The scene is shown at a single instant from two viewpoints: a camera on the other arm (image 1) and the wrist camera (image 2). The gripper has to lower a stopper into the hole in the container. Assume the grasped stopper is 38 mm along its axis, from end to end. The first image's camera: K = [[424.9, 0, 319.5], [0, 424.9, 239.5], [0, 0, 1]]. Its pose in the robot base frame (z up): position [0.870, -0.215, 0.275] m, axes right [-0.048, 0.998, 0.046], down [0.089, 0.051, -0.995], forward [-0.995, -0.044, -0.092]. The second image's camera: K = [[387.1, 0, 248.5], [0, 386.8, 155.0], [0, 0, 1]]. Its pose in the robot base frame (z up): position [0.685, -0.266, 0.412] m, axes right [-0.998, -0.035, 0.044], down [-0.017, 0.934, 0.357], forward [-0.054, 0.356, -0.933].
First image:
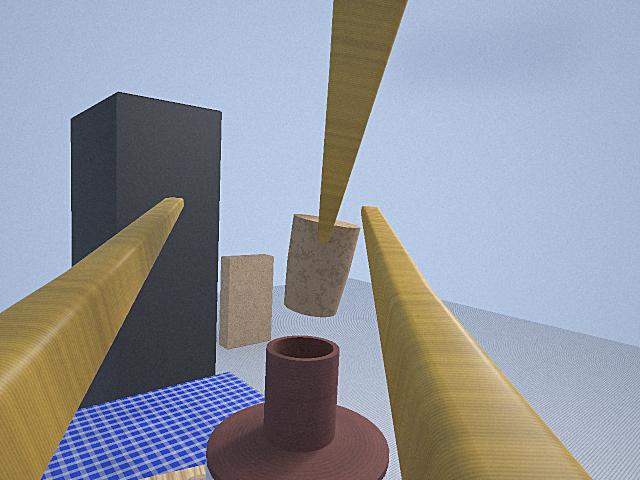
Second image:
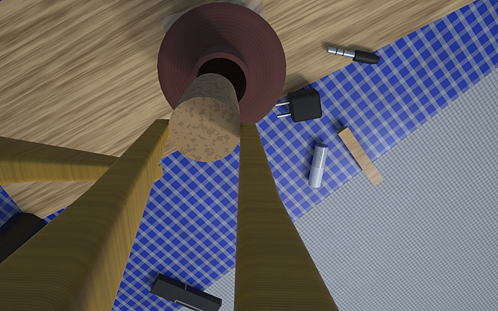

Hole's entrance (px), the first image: (303, 347)
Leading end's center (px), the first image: (310, 307)
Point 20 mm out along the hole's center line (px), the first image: (305, 302)
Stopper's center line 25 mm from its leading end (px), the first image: (321, 250)
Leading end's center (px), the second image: (212, 96)
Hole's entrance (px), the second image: (220, 84)
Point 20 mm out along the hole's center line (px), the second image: (219, 91)
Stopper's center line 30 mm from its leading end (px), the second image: (206, 122)
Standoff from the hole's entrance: 19 mm
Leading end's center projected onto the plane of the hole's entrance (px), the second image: (213, 88)
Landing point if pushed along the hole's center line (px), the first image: (308, 350)
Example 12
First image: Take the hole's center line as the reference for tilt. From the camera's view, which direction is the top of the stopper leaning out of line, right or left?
Right
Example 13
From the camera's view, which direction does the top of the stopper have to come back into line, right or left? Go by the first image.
Left
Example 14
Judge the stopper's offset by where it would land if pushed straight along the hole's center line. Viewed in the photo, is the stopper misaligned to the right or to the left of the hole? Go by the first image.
Right
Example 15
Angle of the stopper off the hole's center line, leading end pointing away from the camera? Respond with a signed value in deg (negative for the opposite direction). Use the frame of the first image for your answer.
3
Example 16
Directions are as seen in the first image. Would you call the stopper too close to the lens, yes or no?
Yes
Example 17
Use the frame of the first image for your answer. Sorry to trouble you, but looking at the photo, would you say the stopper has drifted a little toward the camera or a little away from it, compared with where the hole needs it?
toward
